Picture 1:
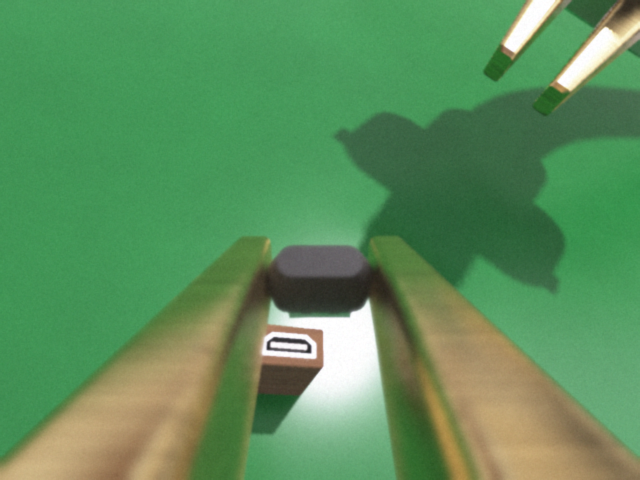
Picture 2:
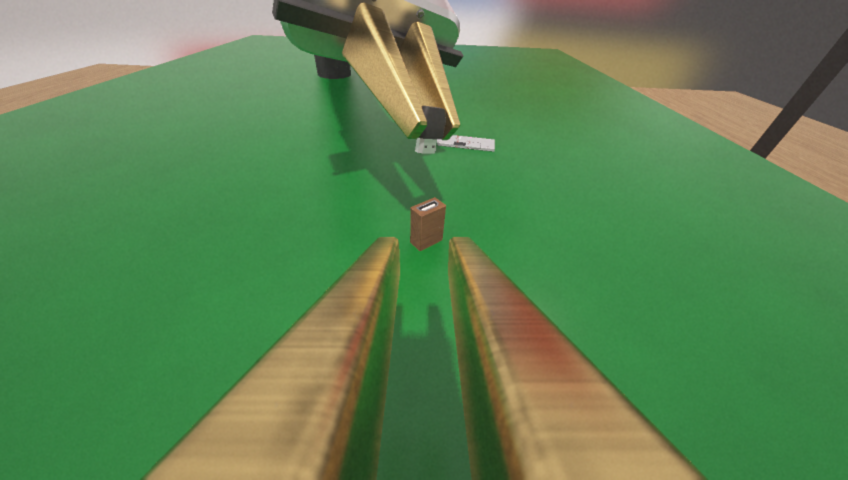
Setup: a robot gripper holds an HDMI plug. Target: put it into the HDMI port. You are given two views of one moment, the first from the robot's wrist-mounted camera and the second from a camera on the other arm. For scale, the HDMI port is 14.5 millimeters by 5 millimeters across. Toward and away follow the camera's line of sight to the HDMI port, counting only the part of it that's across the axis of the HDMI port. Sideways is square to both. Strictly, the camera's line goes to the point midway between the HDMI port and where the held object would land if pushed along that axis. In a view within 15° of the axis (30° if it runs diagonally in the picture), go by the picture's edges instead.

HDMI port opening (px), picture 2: [428, 206]
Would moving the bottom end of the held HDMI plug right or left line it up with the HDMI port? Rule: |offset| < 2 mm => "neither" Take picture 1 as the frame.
left
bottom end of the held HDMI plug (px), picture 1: [319, 309]
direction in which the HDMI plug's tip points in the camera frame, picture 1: [0.00, 0.47, 0.88]
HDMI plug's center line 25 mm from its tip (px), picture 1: [319, 263]
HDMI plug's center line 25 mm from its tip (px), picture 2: [433, 109]
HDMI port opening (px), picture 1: [289, 345]
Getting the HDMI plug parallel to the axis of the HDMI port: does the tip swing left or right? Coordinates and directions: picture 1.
left
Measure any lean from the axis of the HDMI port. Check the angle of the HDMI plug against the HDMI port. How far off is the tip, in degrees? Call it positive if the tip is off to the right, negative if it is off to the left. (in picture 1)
+10°
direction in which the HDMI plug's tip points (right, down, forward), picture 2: [-0.16, 0.88, 0.45]
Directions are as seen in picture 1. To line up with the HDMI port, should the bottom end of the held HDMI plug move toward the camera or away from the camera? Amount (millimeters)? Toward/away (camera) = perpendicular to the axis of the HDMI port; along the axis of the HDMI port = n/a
away, 5 mm
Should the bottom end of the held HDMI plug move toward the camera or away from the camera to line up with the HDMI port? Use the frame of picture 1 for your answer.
away
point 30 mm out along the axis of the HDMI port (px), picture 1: [312, 302]
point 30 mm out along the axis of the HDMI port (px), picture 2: [430, 166]
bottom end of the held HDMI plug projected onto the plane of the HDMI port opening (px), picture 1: [289, 361]
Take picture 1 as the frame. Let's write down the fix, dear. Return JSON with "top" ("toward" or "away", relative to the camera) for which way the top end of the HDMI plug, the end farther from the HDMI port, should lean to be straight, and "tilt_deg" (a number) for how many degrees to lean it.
{"top": "away", "tilt_deg": 12}
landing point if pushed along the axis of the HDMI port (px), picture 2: [423, 202]
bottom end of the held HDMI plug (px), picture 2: [426, 152]
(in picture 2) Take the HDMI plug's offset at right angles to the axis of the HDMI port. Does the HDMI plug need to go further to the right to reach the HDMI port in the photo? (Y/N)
Y
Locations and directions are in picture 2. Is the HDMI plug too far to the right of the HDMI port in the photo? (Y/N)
N
